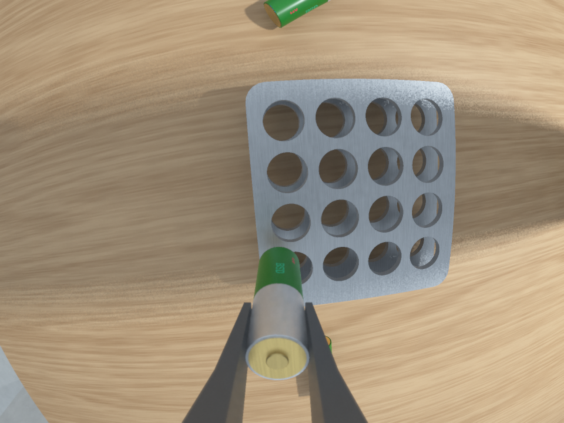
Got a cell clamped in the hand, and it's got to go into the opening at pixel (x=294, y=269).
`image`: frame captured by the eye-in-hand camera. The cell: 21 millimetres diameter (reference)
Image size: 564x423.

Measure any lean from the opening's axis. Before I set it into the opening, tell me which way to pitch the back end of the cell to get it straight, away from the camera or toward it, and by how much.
Toward the camera by 3°
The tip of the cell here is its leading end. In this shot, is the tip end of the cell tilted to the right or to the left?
It's tilted to the right.
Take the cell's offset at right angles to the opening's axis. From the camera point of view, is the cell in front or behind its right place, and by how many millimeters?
In front, 13 mm
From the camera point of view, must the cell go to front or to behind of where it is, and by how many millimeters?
To behind, 13 mm
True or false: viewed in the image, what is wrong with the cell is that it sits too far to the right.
False
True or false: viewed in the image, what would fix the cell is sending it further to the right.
True
